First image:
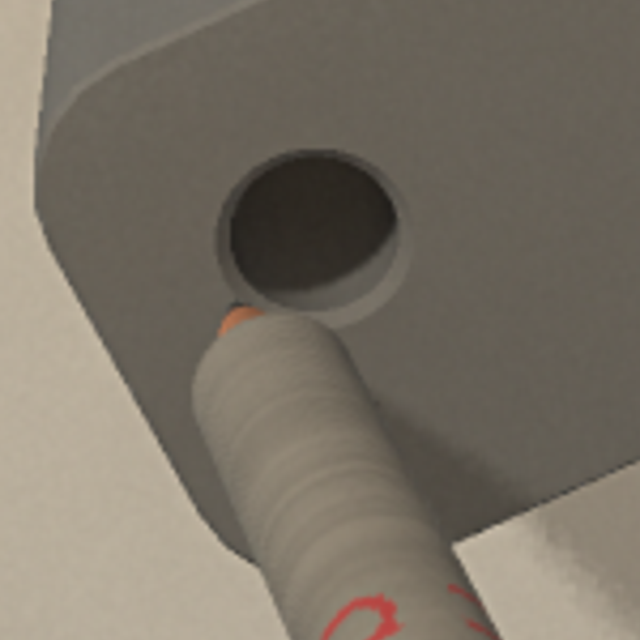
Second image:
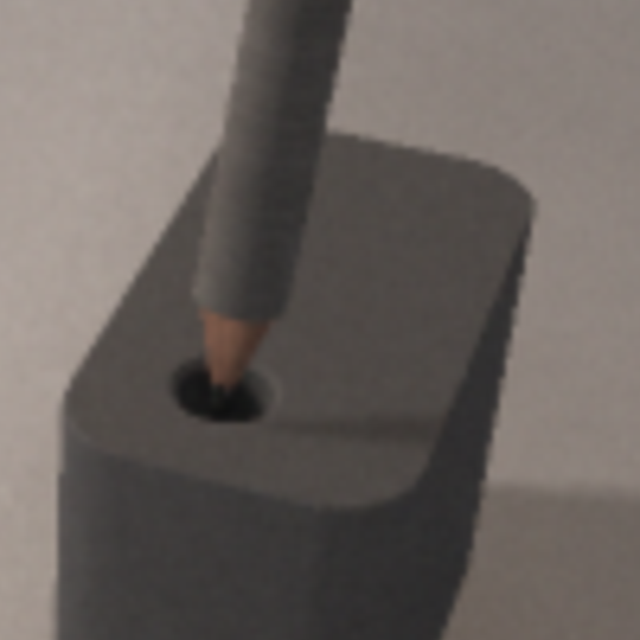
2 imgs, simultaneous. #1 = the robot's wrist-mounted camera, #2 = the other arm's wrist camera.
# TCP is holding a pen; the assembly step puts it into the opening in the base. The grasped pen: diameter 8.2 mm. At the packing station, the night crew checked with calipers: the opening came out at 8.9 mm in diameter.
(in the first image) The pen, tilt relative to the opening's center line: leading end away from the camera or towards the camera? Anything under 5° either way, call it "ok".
ok
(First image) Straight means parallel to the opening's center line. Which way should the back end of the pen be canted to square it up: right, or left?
It should be canted left.
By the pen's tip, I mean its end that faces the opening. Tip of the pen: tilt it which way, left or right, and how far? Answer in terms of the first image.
10° to the right
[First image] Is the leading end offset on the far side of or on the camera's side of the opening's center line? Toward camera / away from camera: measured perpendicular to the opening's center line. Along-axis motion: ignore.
far side
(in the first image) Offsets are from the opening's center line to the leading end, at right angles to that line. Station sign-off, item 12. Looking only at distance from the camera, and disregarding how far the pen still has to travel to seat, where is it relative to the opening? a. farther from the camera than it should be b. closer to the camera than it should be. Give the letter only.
a
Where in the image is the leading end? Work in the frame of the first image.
(235,308)
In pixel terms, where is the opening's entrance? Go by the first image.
(315,240)
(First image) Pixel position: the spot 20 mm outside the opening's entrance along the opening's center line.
(325,407)
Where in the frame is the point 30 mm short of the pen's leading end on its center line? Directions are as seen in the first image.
(357,563)
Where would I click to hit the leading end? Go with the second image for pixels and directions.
(219,404)
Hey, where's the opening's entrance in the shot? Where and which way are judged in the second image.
(226,388)
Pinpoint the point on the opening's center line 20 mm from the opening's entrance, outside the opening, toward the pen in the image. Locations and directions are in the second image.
(242,200)
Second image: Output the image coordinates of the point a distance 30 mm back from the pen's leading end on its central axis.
(282,85)
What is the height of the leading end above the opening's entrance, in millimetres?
2.0 mm
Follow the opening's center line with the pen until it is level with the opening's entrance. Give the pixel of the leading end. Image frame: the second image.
(217,422)
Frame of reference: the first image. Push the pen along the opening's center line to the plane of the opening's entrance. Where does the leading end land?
(235,293)
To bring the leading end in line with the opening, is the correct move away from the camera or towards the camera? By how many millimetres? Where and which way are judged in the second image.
away, 5.1 mm
